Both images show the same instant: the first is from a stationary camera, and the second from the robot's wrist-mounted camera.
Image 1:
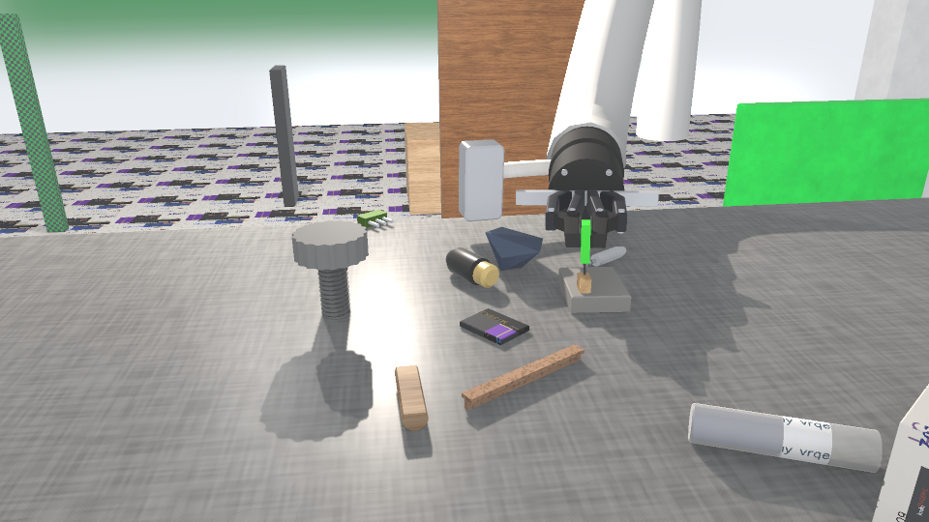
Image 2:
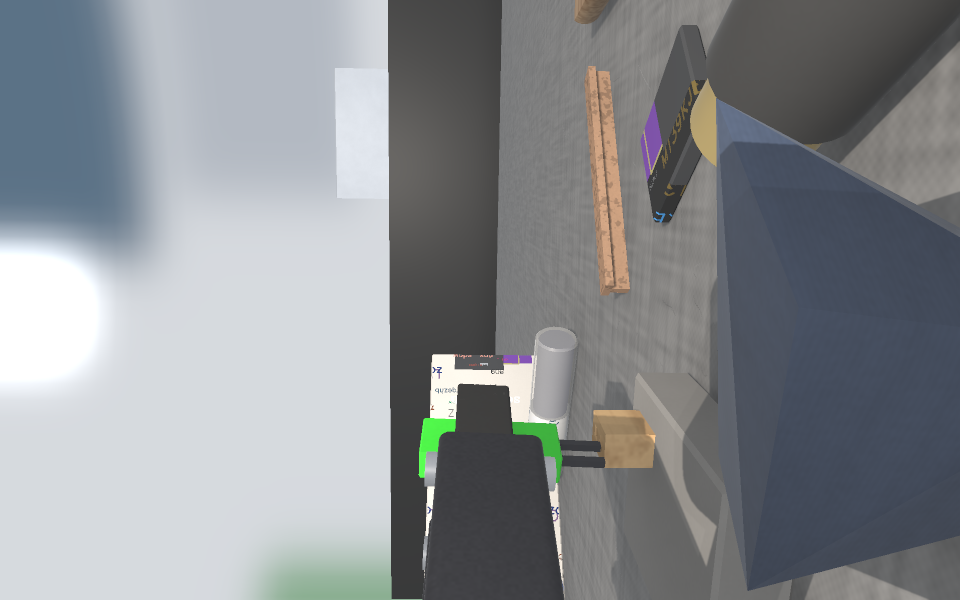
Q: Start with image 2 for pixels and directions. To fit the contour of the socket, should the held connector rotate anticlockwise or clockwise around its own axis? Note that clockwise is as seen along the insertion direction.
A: anticlockwise

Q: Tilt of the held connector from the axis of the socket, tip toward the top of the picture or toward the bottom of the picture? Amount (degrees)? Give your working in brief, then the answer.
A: Tip at (602, 454)
30 mm back along its center line: (453, 448)
If it were straight, that would be at (453, 453)
The difference has a component of 5.8 px toward the top of the picture
At about 5.12 px/mm, that's 5.8 / 5.12 = 1.1 mm
Its back end leans asin(1.1 / 30) = 2° that way, so its tip points toward the bottom of the picture
Answer: down, 2°

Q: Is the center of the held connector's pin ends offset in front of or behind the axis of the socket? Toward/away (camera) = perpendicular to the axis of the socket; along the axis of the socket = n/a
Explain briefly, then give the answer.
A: Image 2: tip at (602, 454), socket at (598, 437)
Image 1: tip at (584, 272), socket at (584, 276)
Let g be the gap along the axis, d the offset away from image 2's camera, and s the offset downward in image 2
s ≈ 3.3 mm
In image 2 it looks -0.6 mm out along the axis: 0.98 g + 0.2 d = -0.6
In image 1 it looks 0.0 mm across the axis (right is positive): 0.62 d + 0.78 s = 0.0
Solving: g = 0.2 mm, d = -4.2 mm
Answer: in front
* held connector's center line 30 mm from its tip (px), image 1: (585, 231)
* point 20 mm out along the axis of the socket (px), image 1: (586, 248)
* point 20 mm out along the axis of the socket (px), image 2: (502, 437)
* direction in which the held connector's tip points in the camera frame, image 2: [1.00, 0.05, 0.02]
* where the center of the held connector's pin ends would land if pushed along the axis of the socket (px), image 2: (603, 454)
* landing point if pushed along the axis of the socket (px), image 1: (584, 272)

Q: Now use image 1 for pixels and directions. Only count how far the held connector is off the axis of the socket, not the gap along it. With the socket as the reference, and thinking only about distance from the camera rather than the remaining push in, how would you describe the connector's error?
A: Further from the camera than the target

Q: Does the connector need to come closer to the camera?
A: Yes.
